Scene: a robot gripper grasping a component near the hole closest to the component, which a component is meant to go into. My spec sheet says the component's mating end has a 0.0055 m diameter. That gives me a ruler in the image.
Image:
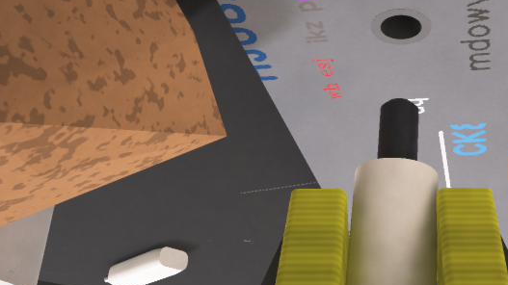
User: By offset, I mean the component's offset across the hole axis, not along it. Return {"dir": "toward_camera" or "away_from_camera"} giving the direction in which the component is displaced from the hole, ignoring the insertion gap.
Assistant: {"dir": "away_from_camera"}

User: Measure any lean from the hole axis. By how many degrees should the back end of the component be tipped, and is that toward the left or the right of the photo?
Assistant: 2°, toward the right.

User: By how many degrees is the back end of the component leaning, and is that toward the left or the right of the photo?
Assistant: 2°, toward the left.

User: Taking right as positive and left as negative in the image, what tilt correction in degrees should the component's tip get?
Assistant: -2°
